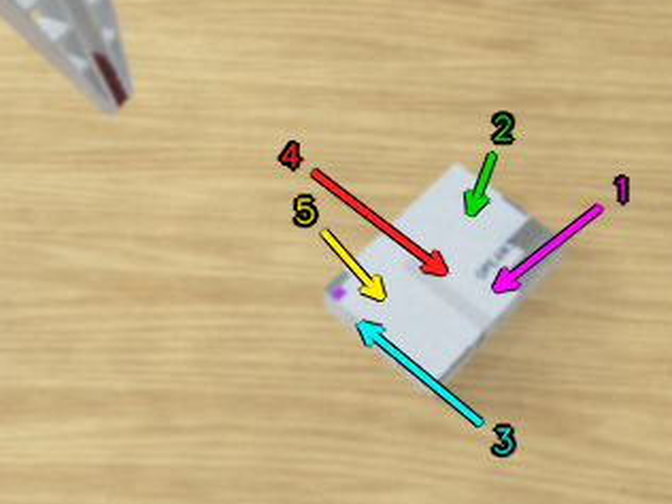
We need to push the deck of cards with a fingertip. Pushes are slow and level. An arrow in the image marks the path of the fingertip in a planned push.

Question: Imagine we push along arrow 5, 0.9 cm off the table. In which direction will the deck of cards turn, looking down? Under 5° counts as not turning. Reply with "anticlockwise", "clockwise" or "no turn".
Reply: anticlockwise
